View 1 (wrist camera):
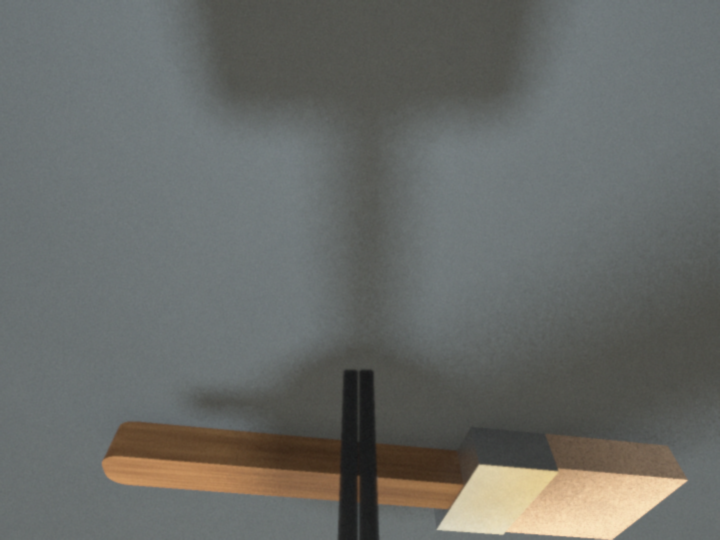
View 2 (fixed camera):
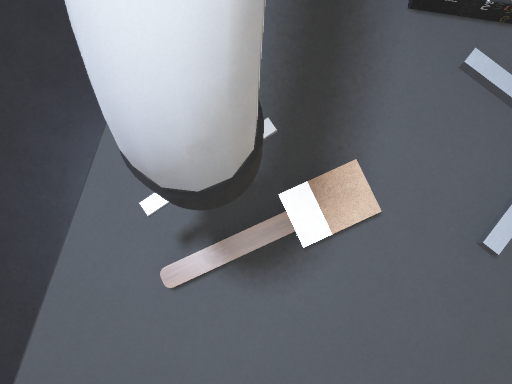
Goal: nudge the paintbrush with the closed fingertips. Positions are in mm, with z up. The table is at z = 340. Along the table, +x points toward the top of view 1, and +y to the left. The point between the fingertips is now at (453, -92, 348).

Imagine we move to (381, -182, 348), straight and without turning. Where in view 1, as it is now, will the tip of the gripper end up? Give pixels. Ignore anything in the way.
(604, 504)

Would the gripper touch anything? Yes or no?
Yes
